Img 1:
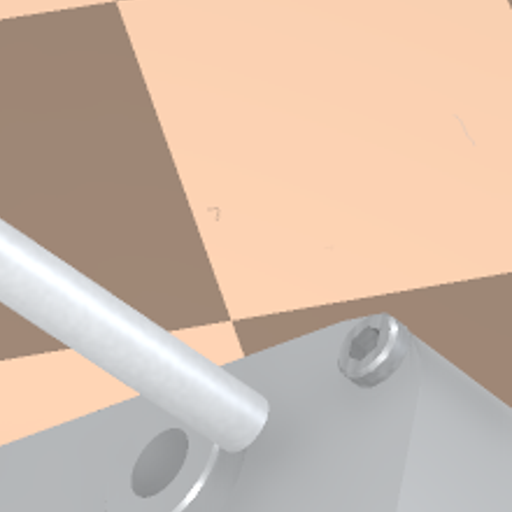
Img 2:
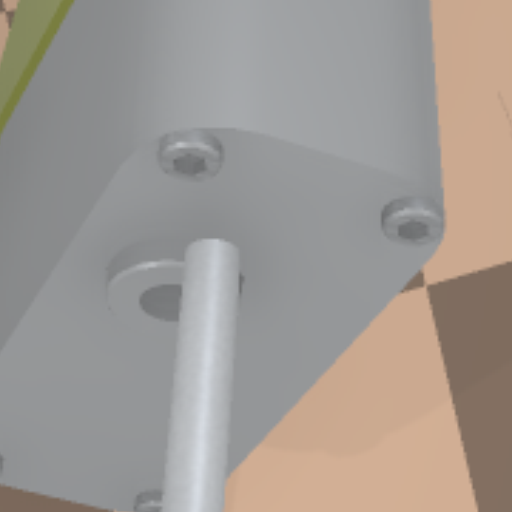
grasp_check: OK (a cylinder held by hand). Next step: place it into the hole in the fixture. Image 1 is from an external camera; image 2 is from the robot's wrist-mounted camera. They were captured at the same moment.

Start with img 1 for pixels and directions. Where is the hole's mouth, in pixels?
[159, 462]
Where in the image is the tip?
[244, 423]
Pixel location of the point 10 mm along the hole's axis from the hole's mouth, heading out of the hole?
[80, 409]
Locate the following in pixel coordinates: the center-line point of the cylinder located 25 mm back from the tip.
[27, 278]
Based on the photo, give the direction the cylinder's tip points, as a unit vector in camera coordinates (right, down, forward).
[0.80, 0.51, 0.30]
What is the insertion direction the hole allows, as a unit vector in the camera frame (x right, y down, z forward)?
[0.78, 0.52, 0.35]
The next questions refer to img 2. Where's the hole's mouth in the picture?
[172, 303]
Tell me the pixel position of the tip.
[213, 254]
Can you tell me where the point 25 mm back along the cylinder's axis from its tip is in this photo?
[194, 481]
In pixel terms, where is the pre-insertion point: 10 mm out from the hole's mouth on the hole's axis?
[167, 384]
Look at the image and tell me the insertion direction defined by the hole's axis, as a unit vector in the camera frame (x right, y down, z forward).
[0.04, -0.70, 0.72]
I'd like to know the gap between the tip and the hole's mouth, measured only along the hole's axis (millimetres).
1.1 mm
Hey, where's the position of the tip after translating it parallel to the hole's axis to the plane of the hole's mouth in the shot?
[213, 245]
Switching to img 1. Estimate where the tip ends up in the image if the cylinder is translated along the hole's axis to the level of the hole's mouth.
[253, 429]
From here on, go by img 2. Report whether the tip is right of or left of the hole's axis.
right
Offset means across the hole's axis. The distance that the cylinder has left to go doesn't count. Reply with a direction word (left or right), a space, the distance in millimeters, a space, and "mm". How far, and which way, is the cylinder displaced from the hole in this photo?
right 4.0 mm
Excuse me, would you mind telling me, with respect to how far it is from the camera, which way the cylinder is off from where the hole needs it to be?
Too near the camera
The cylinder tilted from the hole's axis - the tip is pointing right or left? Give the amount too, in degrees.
right, 1.4°
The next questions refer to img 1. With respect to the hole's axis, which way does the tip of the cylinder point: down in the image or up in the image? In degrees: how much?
up, 1.1°
